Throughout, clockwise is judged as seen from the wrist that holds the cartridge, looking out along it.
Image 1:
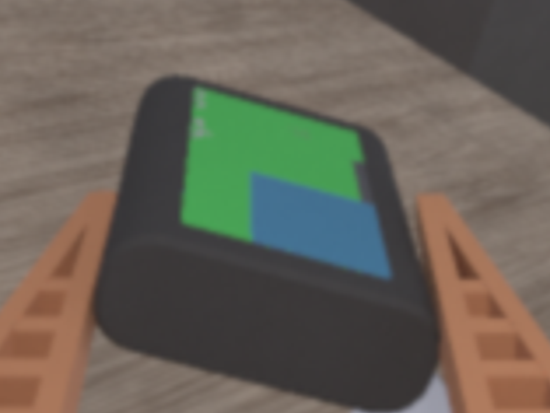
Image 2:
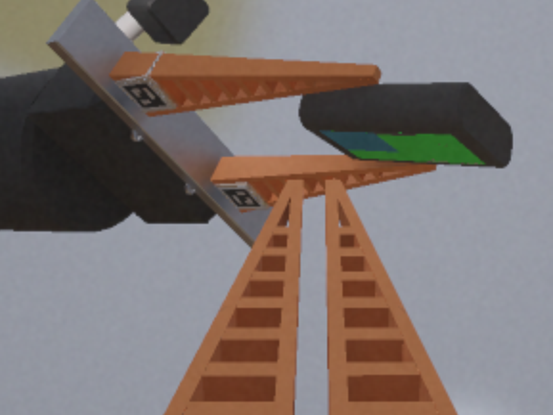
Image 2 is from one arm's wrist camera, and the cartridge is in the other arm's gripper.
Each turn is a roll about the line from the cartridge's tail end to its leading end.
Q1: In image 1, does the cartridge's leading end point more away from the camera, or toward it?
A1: Away

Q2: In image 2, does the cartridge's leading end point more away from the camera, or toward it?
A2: Toward

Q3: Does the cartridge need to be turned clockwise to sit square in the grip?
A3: No
